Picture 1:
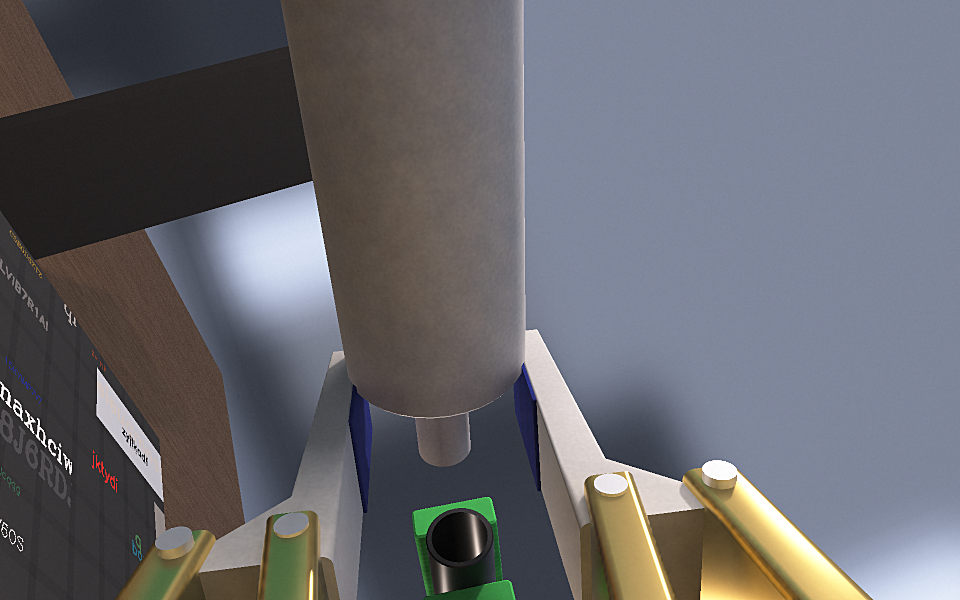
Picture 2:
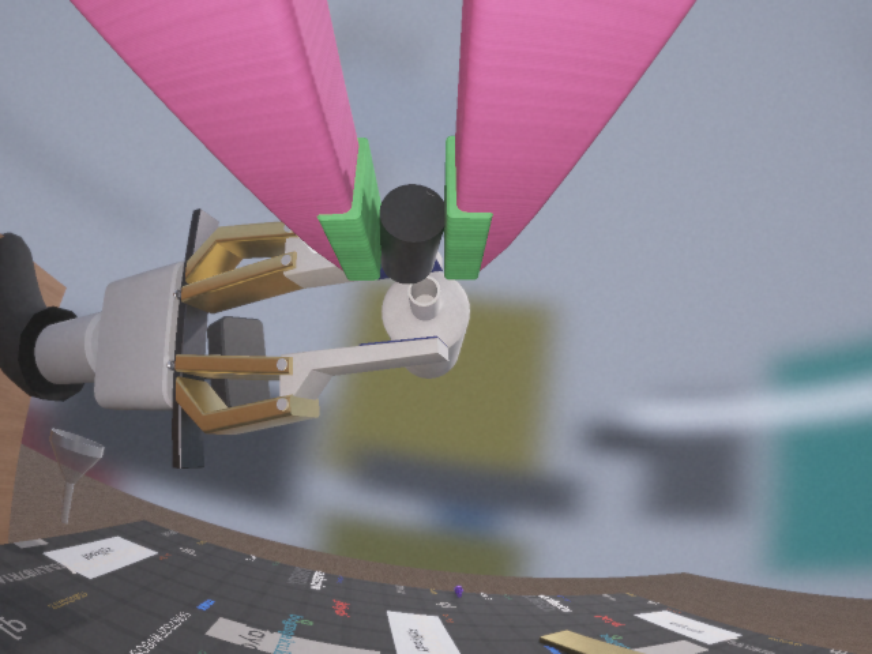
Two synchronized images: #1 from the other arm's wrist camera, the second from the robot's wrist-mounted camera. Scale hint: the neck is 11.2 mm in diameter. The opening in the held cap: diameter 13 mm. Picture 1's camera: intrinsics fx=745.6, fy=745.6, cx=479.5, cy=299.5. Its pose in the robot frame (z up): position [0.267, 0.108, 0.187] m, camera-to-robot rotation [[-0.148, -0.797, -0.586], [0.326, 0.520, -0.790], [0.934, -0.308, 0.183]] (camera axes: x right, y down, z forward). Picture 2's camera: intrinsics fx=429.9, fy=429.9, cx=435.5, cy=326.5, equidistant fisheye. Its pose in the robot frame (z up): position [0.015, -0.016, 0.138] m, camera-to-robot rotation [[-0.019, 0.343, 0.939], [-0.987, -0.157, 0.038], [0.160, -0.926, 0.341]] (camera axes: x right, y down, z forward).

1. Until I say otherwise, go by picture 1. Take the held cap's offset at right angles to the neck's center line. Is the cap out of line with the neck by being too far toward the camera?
Yes

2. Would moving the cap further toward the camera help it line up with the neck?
No

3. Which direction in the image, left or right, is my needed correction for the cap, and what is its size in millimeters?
Left, 1.6 mm

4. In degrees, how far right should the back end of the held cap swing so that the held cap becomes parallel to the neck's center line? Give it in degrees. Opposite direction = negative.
-1

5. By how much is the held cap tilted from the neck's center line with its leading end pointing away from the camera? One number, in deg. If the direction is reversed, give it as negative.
-6
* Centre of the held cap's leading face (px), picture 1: [459, 536]
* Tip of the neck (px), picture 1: [444, 448]
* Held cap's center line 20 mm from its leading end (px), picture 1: [464, 581]
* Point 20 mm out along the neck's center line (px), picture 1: [450, 510]
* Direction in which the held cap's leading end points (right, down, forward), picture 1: [-0.04, -0.76, -0.65]
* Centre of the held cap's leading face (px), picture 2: [407, 259]
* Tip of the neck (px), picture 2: [424, 290]
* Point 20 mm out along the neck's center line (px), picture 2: [422, 269]
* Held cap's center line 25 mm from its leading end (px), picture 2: [412, 216]
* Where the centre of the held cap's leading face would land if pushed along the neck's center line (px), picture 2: [412, 286]
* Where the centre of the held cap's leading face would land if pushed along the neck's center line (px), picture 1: [453, 460]
